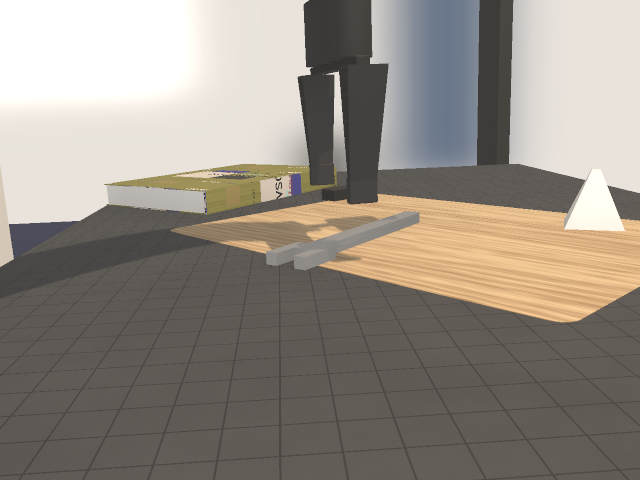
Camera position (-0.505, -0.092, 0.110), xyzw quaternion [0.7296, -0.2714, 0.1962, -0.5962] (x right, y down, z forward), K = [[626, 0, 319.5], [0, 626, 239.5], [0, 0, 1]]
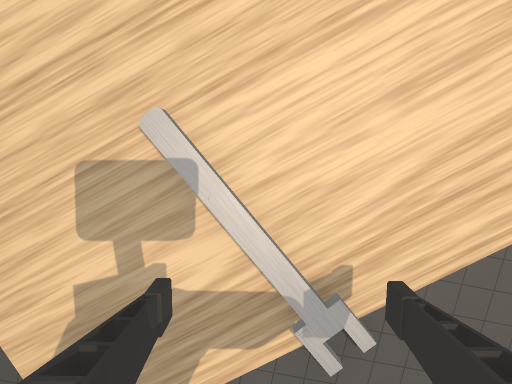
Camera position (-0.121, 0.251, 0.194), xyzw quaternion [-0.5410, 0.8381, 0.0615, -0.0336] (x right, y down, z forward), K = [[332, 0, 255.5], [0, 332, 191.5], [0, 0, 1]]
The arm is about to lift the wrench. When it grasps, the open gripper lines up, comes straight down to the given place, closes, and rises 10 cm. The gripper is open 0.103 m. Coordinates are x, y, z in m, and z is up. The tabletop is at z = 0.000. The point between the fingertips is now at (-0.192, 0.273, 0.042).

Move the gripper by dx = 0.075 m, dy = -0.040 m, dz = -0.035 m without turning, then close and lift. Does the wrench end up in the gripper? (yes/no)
no

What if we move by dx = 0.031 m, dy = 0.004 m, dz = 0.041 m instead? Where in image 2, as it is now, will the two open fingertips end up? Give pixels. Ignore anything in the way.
(93, 277) and (387, 280)
